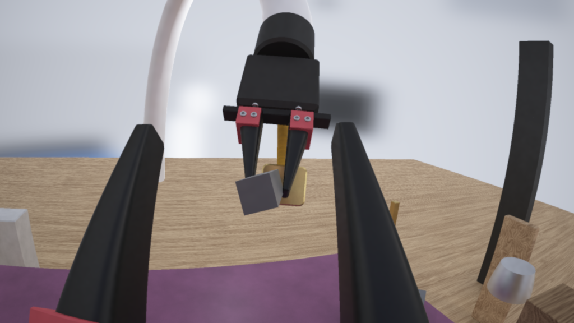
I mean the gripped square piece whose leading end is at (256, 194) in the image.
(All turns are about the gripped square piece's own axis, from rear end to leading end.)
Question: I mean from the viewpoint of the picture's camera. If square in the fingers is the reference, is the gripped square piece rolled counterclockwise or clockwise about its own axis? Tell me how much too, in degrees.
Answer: counterclockwise, 19°
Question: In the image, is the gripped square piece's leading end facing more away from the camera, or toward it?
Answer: toward
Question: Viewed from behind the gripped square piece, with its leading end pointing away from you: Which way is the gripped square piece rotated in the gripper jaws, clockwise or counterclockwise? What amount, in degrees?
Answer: clockwise, 19°
